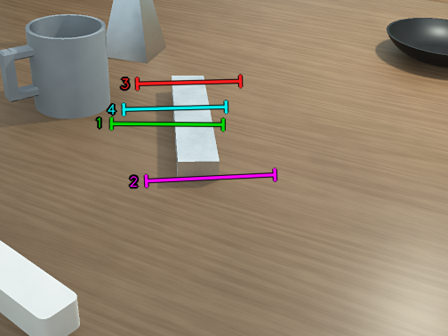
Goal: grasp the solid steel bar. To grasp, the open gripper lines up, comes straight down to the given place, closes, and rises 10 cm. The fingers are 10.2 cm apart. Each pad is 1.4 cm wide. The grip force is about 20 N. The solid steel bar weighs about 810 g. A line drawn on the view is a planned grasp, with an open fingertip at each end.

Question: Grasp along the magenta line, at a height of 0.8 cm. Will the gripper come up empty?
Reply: Yes
